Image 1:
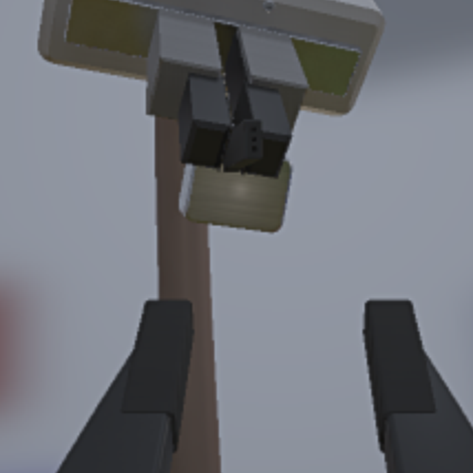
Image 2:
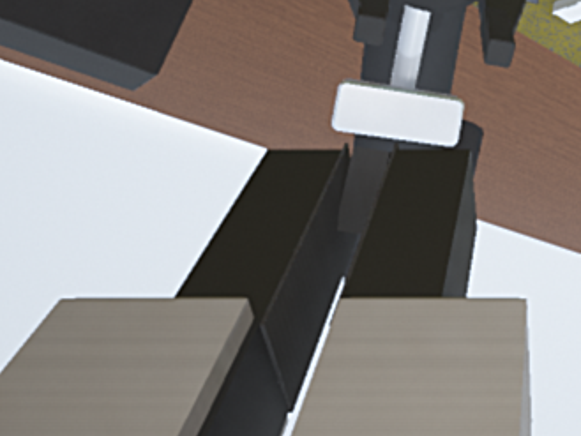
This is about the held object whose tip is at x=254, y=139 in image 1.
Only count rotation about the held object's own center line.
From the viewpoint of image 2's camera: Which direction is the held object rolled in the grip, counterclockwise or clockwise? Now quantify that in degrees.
clockwise, 9°
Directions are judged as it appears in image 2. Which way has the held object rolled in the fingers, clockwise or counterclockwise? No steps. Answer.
clockwise
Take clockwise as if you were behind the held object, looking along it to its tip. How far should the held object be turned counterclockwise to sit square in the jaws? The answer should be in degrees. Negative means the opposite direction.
+9
